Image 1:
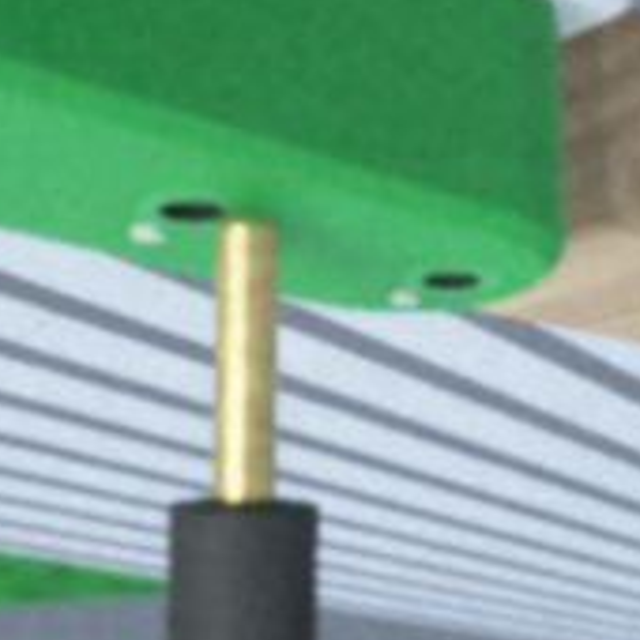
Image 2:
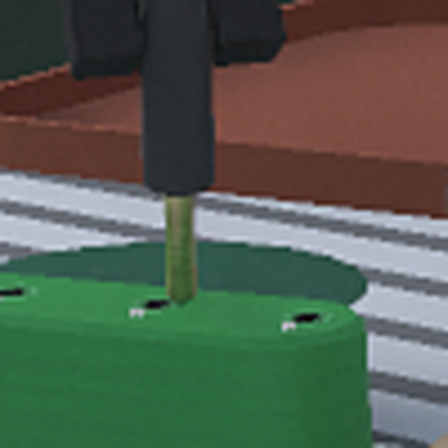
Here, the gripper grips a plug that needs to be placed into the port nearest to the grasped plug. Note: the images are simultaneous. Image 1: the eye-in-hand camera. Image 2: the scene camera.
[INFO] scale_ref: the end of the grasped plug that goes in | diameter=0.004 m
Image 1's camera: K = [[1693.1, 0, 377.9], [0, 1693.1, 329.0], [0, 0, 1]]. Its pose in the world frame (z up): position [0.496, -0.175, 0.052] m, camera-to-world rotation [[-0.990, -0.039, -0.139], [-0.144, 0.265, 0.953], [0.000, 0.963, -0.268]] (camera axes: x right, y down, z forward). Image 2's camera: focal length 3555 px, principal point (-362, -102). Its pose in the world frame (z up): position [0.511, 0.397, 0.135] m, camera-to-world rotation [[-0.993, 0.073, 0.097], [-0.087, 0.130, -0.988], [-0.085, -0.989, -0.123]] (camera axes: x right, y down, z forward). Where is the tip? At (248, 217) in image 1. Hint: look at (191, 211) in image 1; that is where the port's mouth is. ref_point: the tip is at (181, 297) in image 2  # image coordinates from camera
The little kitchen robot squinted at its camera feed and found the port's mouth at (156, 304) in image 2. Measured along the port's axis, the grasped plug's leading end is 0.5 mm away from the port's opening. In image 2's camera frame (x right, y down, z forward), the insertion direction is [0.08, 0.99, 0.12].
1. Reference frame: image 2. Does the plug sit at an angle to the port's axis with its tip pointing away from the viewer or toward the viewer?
away
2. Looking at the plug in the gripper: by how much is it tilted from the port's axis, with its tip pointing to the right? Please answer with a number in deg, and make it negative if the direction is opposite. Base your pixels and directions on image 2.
-2
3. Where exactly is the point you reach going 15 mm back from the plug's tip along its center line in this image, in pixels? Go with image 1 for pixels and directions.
(244, 457)
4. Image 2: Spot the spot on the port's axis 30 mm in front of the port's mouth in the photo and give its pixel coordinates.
(141, 85)
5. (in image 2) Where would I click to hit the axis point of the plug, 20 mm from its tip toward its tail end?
(178, 166)
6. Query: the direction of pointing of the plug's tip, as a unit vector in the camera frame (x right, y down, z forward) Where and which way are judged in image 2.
[0.08, 0.91, 0.40]
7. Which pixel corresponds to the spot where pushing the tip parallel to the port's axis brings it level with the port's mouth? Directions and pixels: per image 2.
(181, 301)
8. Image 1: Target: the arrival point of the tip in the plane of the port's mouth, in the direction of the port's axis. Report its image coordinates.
(248, 209)
